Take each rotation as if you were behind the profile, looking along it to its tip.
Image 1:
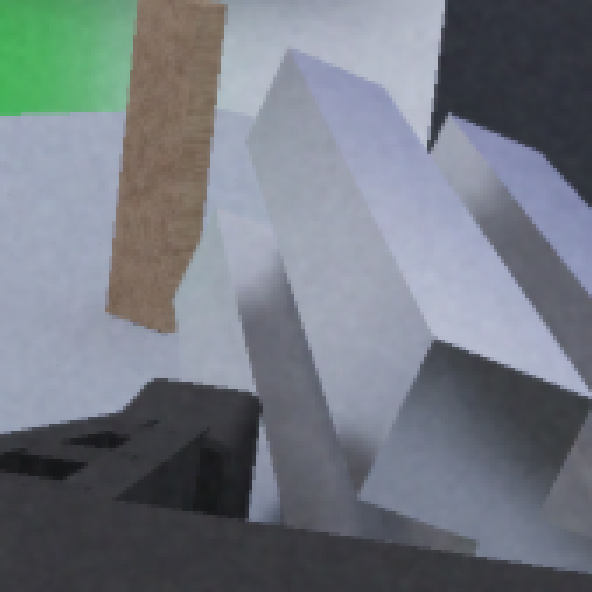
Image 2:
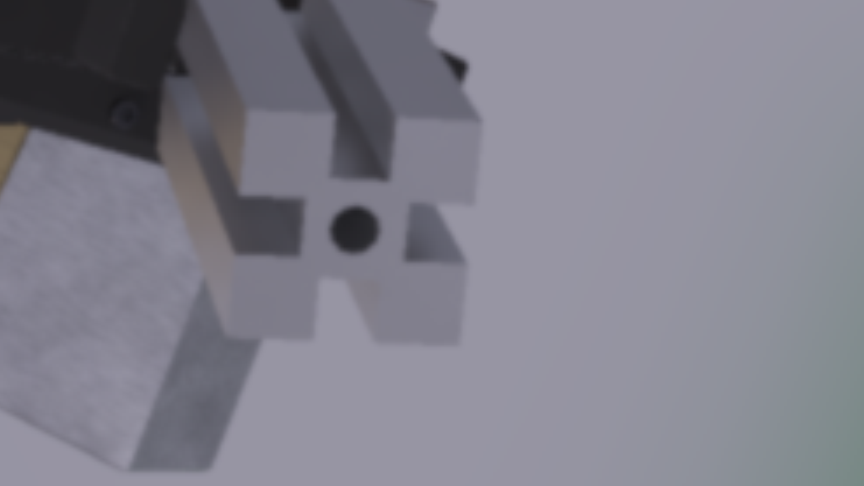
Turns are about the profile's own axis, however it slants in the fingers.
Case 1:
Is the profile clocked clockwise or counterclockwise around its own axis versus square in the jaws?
clockwise
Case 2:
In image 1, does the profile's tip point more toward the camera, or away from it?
away
